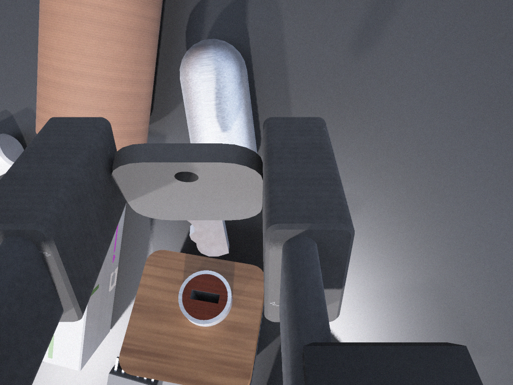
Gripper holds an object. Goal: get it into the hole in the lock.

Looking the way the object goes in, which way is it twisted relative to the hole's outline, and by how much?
Counterclockwise, 9.8°
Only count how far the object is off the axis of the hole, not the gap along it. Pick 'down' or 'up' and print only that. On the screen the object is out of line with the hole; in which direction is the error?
up
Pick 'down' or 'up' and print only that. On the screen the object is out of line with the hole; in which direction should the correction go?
down
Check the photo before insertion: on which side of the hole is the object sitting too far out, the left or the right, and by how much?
The right, 4.9 mm
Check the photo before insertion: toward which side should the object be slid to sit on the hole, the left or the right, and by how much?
The left, 4.9 mm
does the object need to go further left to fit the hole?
yes
